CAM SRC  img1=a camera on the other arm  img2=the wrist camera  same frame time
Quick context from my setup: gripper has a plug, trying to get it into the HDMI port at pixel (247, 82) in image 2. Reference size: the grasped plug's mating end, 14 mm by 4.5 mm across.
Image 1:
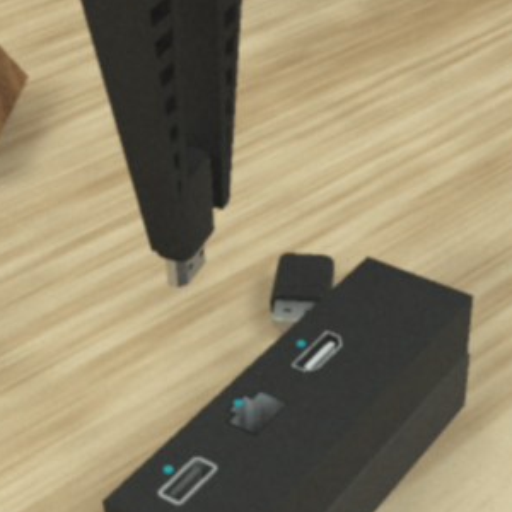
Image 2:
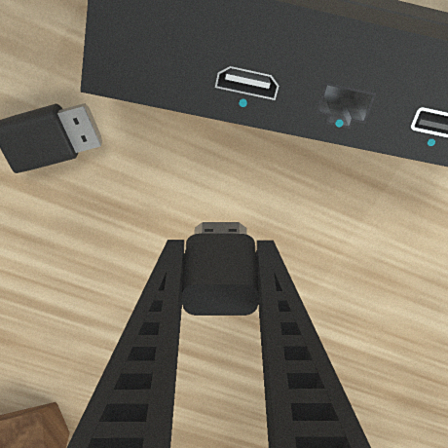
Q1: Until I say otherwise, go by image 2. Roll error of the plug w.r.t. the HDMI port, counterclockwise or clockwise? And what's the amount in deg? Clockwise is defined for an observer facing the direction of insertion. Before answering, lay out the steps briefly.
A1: Across its tip, its midline runs from [194, 228] to [246, 228]
Matched to the HDMI port, that would run from [195, 224] to [245, 233]
So it's rolled about 12° counterclockwise
So: counterclockwise, 12 deg

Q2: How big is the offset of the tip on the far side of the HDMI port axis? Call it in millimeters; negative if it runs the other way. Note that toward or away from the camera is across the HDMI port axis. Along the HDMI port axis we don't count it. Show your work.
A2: Image 2: tip at [220, 228], HDMI port at [247, 82]
Image 1: tip at [188, 272], HDMI port at [319, 352]
Let g be the gap along the axis, d the offset away from image 2's camera, and s the offset to the right in image 2
s ≈ -8.4 mm
In image 2 it looks 37.2 mm out along the axis: 0.33 g + 0.94 d + 0.08 s = 37.2
In image 1 it looks 19.9 mm out along the axis: 0.77 g + 0.21 d - 0.6 s = 19.9
Solving: g = 9.2 mm, d = 37.1 mm
So: 37.1

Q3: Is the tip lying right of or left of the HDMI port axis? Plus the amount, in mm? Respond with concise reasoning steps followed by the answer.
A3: Tip at [220, 228], HDMI port at [247, 82]
Gap along the axis ≈ 9.3 mm
Pushed straight in, it lands at [220, 210]
Its miss has a component of 31.5 px left
Scale that way ≈ 3.76 px/mm
Offset = 31.5 / 3.76 = 8.4 mm
So: left, 8.4 mm
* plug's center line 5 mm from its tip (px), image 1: [187, 255]
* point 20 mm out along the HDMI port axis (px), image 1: [319, 285]
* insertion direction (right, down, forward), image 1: [0.00, 0.75, 0.66]
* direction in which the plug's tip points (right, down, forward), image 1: [0.00, 0.75, 0.66]
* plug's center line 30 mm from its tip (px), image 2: [220, 300]
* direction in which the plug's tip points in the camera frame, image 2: [-0.02, -0.56, 0.83]
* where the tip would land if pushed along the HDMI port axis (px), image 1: [191, 302]

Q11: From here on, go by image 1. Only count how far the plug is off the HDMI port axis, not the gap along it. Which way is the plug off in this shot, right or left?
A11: It's off to the left.

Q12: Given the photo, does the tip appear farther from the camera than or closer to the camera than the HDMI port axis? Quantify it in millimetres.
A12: farther, 22.1 mm
